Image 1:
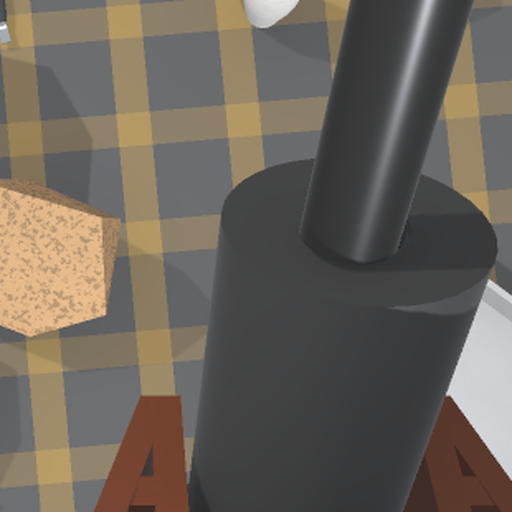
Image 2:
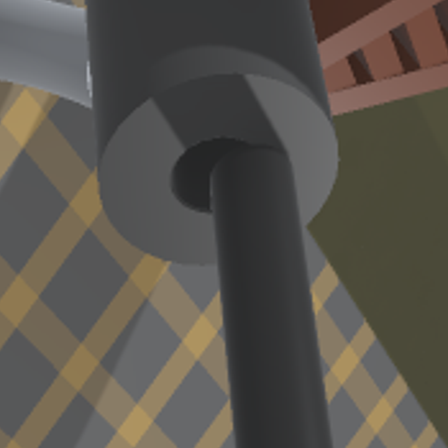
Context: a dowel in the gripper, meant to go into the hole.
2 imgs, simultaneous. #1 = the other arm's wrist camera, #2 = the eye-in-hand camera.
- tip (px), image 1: [348, 237]
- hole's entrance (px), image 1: [356, 225]
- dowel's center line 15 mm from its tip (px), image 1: [402, 32]
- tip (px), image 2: [251, 178]
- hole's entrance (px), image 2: [217, 176]
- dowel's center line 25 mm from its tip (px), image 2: [277, 392]
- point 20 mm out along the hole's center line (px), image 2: [240, 346]
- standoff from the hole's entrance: 0.6 mm
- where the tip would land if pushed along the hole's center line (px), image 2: [250, 174]
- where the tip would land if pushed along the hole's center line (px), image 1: [346, 244]

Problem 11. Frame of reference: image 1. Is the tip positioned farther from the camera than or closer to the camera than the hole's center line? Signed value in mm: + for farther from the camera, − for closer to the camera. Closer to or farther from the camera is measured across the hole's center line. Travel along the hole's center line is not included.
-2.9

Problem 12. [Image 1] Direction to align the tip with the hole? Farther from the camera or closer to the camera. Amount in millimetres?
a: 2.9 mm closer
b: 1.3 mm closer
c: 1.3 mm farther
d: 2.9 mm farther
d

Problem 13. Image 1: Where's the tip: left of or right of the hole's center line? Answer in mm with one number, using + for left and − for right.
+0.4

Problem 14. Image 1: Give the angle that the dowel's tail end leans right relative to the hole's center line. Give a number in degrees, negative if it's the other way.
+1

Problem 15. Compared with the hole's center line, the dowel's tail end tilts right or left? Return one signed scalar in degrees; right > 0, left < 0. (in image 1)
+1

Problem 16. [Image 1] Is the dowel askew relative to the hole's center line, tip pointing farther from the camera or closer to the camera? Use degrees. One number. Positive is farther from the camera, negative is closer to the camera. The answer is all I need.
-1
